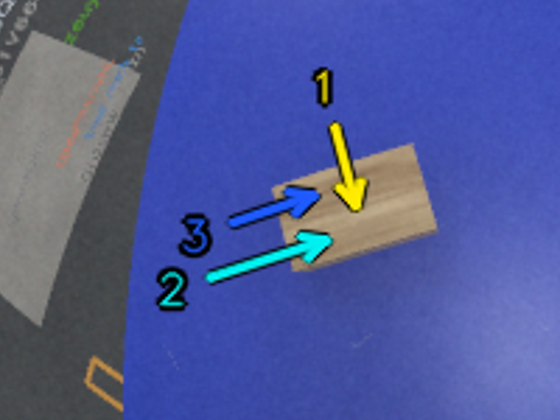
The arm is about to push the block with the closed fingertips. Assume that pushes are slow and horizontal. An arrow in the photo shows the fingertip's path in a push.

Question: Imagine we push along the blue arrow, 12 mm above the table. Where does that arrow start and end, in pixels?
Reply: From (232, 222) to (313, 195)

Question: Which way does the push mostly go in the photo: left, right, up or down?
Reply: right

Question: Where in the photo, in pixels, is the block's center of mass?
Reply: (356, 210)

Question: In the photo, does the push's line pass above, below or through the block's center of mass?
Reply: Above it

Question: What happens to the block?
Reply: It slides, and turns clockwise by about 15° (seen from above).
